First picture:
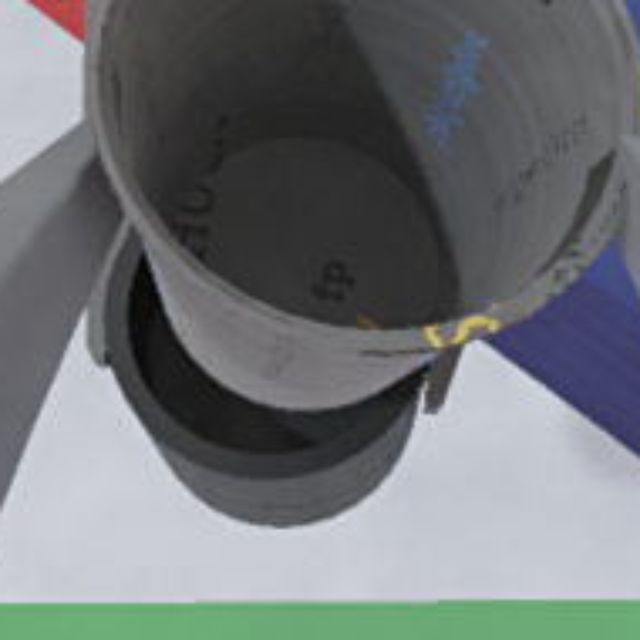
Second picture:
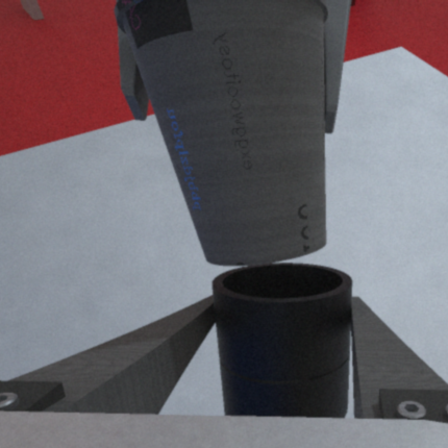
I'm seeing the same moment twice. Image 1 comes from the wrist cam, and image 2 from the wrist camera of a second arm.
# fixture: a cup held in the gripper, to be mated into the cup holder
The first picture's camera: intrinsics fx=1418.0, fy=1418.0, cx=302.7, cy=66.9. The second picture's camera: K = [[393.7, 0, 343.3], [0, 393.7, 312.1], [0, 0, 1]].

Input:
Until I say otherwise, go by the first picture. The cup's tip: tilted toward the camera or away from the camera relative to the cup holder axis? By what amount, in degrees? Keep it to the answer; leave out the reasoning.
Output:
1 deg away
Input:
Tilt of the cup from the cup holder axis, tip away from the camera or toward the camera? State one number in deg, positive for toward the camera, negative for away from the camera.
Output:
-1
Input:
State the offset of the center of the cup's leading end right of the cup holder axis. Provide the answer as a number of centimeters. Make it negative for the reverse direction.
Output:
0.58
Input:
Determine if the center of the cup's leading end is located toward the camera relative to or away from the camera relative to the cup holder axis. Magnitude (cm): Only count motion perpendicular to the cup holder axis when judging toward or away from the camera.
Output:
0.25 cm away
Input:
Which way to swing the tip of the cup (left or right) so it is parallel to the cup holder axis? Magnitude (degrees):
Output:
7 deg right
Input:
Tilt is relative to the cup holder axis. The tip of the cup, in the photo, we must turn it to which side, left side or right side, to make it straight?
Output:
right
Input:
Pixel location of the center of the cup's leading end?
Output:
(303, 265)
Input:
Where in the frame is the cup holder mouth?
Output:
(269, 308)
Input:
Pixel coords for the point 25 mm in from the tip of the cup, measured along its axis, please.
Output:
(323, 210)
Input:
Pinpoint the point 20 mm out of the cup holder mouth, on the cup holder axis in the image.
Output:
(263, 270)
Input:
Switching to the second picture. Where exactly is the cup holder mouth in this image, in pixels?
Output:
(283, 279)
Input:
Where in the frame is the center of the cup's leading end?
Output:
(267, 249)
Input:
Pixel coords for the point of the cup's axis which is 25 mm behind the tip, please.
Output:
(254, 175)
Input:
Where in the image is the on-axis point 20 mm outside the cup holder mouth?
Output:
(282, 225)
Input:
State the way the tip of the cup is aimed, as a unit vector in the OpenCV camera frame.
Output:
[0.10, 0.92, 0.37]
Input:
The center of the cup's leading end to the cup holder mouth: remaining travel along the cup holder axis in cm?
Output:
1.21 cm
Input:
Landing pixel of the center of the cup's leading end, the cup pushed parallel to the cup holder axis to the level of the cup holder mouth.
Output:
(268, 281)
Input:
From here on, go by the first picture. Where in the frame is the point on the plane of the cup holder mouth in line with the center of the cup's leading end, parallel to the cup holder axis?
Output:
(305, 288)
